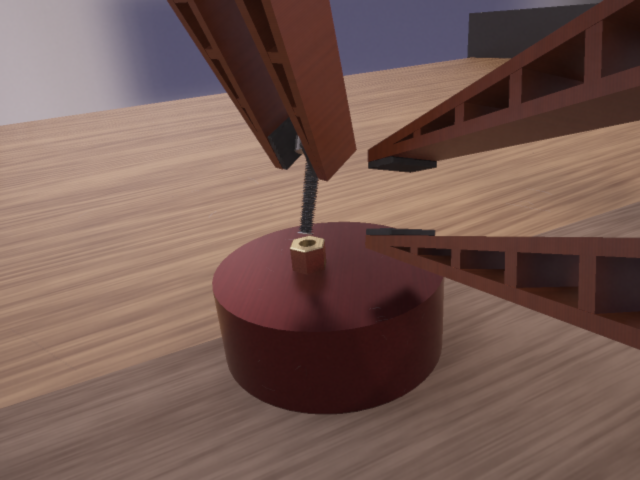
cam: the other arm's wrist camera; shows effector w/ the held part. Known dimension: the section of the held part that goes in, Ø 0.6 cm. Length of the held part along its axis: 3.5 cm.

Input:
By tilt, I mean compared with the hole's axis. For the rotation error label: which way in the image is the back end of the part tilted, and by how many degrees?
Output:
Right, 12°
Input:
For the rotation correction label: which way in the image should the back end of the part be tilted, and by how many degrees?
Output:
Left, 12°
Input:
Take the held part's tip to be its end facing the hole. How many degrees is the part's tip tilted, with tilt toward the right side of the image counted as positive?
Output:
-12°
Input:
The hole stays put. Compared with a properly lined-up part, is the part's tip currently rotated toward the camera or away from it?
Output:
The tip is rotated 23° toward the camera.
